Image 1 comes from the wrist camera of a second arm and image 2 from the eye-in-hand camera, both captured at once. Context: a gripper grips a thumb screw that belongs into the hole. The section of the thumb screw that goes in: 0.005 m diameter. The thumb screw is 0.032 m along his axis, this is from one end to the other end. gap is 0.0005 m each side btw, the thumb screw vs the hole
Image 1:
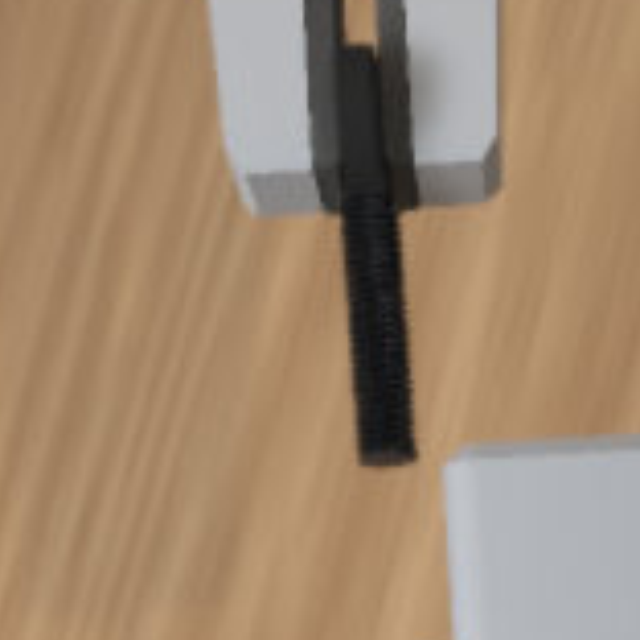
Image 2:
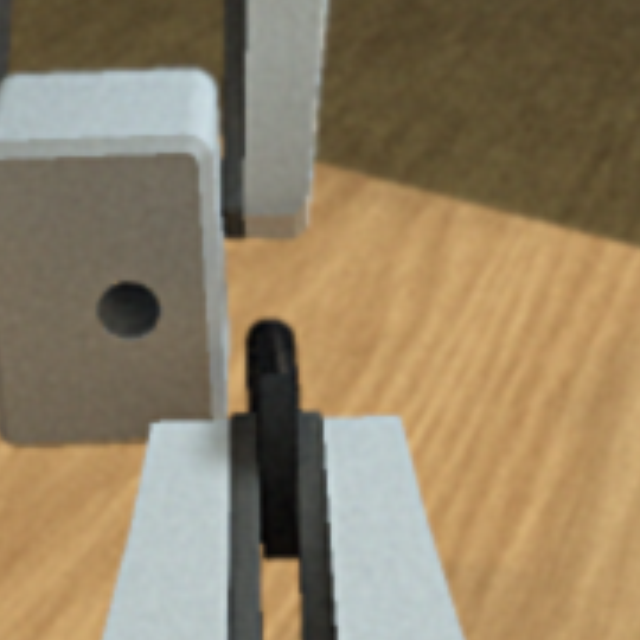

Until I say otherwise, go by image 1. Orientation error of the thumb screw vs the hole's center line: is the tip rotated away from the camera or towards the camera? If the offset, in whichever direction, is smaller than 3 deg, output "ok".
ok
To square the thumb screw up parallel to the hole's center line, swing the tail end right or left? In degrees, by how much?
right, 1 deg
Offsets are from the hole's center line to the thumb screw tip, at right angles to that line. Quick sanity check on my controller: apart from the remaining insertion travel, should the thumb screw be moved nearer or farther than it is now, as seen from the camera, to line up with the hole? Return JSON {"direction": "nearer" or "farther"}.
{"direction": "nearer"}
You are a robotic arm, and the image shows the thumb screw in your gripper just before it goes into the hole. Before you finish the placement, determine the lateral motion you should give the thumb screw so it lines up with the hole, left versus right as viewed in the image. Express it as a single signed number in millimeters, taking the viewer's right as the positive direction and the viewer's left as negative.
+14 mm
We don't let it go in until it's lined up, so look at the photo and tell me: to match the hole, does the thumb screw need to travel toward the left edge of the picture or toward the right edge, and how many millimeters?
Toward the right edge, 14 mm
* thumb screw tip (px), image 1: (387, 461)
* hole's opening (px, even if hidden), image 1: (564, 477)
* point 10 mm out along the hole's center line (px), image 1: (556, 350)
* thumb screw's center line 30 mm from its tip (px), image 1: (361, 91)
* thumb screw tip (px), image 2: (270, 339)
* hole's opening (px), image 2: (128, 311)
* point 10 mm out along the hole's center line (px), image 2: (123, 352)
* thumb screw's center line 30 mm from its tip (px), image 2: (278, 486)
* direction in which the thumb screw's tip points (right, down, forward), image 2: [-0.04, -0.47, 0.88]
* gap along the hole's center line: 3 mm
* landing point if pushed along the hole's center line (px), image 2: (270, 329)
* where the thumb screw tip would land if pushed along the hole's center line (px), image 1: (389, 493)
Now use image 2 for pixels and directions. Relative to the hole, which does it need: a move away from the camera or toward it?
toward
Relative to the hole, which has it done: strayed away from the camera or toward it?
away
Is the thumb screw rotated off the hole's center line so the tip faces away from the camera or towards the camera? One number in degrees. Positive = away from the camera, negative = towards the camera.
-1
